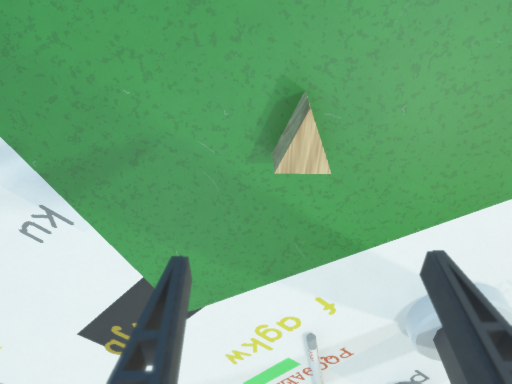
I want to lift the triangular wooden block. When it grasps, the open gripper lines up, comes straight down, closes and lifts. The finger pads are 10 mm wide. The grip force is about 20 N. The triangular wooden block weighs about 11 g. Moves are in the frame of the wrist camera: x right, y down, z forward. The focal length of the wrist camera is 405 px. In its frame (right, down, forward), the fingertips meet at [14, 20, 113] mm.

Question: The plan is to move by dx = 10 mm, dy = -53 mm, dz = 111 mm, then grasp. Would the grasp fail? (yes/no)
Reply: yes

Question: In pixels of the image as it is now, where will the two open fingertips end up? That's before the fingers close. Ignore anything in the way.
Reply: [241, 135] and [358, 132]

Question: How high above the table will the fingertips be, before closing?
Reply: 27 mm

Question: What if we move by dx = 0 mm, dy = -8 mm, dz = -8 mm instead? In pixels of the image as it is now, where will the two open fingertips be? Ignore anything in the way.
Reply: [185, 243] and [435, 238]

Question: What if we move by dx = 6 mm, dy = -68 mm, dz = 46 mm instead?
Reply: [225, 72] and [390, 69]

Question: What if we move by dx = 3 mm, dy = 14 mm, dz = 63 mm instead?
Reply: [221, 273] and [370, 270]

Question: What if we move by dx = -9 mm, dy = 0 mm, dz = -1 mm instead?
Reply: [158, 268] and [393, 263]
